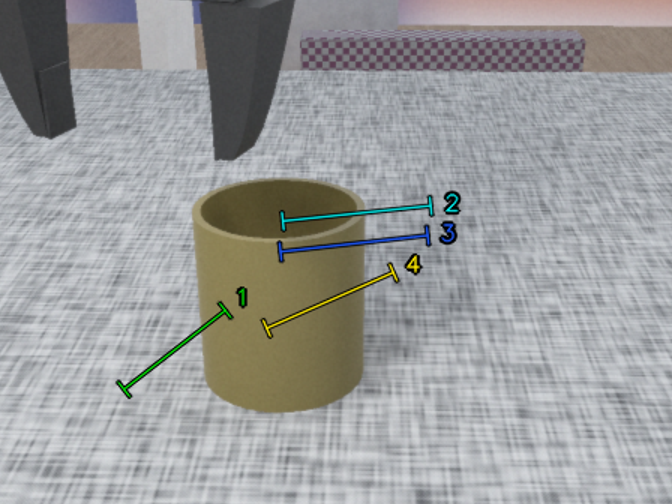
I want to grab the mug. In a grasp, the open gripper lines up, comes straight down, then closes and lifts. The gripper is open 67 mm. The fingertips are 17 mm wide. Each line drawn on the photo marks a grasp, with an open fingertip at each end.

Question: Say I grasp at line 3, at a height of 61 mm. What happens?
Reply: It's held firmly, and lifts cleanly.
